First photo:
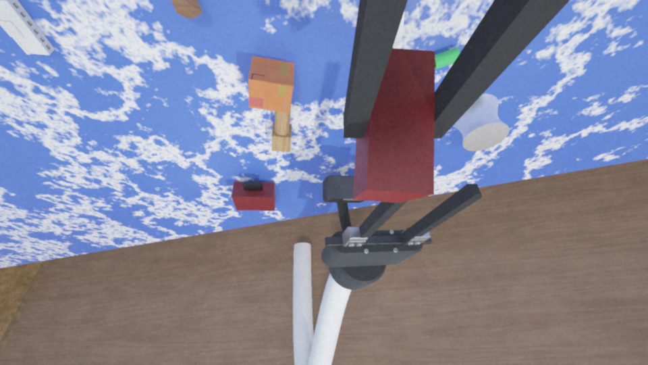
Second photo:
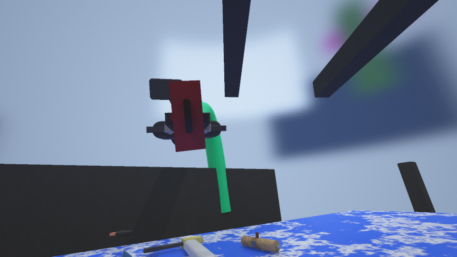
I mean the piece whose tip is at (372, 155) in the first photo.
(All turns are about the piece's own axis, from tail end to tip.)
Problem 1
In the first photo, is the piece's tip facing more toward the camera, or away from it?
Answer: away

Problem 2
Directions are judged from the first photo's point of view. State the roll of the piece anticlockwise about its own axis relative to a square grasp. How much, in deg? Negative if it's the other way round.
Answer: -4

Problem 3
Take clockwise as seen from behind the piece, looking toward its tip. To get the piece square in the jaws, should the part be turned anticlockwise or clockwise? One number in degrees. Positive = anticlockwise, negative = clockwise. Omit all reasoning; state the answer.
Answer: 4
